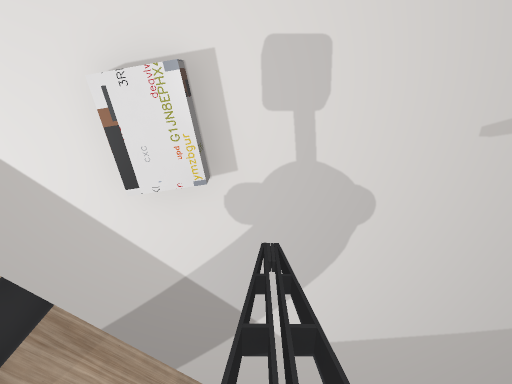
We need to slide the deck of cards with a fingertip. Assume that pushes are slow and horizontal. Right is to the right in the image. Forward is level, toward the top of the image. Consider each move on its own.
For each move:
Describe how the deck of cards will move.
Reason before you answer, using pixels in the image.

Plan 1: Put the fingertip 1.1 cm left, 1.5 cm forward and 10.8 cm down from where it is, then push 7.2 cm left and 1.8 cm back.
Center of mass: (154, 131)
Path: (251, 164) to (170, 184)
Looking along the push, its line passes 4.7 cm left of the center of mass.
Pushing on the left turns it clockwise.
Answer: It slides, and turns clockwise by about 30° (seen from above).

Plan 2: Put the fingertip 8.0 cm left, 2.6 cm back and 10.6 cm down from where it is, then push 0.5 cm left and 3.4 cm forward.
Center of mass: (154, 131)
Path: (176, 207) to (166, 172)
The line of the push goes through the center of mass.
That leaves almost no lever to turn it.
Answer: It slides along with almost no turn.

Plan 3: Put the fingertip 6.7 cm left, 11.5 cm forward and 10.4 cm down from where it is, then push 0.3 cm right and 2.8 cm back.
Center of mass: (154, 131)
Path: (172, 33) to (180, 74)
Looking along the push, its line passes 3.2 cm left of the center of mass.
Pushing on the left turns it clockwise.
Answer: It slides, and turns clockwise by about 5° (seen from above).

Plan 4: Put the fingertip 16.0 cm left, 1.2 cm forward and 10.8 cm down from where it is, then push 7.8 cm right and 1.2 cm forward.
Center of mass: (154, 131)
Path: (79, 167) to (167, 153)
Looking along the push, its line passes 2.0 cm right of the center of mass.
Pushing on the right turns it counterclockwise.
Answer: It slides, and turns counterclockwise by about 35° (seen from above).

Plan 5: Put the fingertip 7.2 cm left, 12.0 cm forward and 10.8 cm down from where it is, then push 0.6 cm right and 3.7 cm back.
Center of mass: (154, 131)
Path: (165, 25) to (179, 79)
Looking along the push, its line passes 3.0 cm left of the center of mass.
Pushing on the left turns it clockwise.
Answer: It slides, and turns clockwise by about 10° (seen from above).
